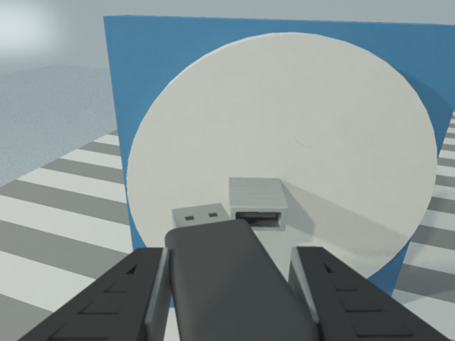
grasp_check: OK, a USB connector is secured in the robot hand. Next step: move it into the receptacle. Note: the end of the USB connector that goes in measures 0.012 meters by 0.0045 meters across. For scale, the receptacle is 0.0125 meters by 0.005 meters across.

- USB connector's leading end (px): (197, 213)
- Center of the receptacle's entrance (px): (258, 219)
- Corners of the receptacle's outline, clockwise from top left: (235, 211), (281, 212), (280, 227), (234, 226)
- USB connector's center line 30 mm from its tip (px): (232, 301)
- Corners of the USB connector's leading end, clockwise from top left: (171, 208), (221, 202), (221, 218), (172, 225)
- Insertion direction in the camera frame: [-0.01, -0.44, 0.90]
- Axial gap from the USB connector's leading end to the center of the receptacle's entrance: 8 mm
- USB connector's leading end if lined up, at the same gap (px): (261, 237)
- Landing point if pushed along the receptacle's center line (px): (199, 196)
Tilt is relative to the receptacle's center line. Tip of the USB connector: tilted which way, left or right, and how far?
15° to the left
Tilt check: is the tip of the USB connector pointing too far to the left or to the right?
left
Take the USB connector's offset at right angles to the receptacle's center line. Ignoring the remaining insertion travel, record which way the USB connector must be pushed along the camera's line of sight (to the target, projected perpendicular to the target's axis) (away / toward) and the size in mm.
Away, 8 mm
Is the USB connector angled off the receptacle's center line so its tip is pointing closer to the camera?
No
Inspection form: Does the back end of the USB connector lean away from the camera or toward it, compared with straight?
The back end leans 5° toward the camera.
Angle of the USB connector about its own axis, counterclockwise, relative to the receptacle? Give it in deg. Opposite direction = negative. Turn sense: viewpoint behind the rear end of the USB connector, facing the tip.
+1
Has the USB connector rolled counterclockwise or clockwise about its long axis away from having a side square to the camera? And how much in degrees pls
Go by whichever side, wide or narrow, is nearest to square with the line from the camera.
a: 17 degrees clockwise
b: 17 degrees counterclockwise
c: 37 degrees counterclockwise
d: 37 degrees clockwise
a
